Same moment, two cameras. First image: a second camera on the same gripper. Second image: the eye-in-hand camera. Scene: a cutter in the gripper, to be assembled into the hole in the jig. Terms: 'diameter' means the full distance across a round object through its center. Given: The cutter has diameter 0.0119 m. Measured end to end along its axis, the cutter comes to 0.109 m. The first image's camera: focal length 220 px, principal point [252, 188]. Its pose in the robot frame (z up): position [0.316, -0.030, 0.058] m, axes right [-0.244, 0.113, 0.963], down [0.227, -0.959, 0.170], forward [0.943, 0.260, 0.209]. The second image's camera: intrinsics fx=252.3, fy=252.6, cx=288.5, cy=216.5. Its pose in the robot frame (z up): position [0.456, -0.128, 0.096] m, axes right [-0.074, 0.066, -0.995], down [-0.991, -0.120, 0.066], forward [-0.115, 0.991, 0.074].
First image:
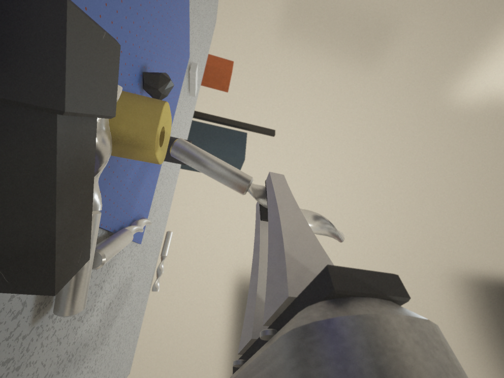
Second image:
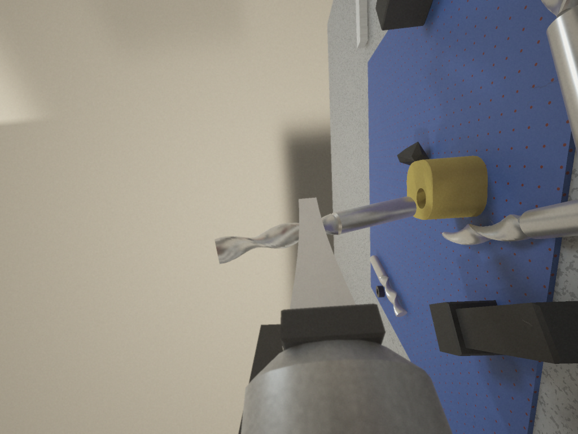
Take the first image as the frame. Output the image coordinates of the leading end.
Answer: [174, 146]
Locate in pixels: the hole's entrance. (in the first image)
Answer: [162, 137]
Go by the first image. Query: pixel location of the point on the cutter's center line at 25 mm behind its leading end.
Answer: [213, 167]
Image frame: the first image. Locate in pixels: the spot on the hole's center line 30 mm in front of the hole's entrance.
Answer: [213, 147]
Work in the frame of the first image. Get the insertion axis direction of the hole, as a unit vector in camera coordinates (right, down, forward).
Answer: [-0.96, -0.17, -0.21]
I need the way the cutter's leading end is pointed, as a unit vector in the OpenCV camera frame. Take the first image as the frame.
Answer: [-0.88, -0.48, -0.01]
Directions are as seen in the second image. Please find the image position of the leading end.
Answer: [410, 206]
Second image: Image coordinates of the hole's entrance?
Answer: [421, 198]
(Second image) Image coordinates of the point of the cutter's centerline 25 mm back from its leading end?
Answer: [373, 214]
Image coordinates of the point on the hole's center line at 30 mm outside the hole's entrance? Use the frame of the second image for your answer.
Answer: [369, 202]
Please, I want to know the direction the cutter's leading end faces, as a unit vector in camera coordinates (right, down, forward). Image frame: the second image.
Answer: [0.94, -0.20, 0.28]
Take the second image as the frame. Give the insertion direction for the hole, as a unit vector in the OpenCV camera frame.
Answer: [1.00, -0.07, -0.07]
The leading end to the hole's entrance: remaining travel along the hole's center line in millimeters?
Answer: 8.7 mm
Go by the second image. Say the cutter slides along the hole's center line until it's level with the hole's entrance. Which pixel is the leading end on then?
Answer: [425, 205]
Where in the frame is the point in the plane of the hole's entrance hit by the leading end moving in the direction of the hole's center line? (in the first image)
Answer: [159, 143]
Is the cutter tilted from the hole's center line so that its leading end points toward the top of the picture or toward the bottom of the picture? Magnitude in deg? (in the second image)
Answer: 7 degrees up
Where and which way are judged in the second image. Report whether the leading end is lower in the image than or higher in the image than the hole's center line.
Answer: lower
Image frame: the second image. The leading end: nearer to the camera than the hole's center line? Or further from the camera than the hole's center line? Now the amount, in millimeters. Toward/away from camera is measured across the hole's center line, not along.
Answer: 5.3 mm nearer
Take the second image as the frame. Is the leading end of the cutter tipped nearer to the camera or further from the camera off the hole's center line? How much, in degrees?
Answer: 21 degrees further
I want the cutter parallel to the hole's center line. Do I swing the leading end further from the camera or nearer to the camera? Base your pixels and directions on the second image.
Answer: nearer
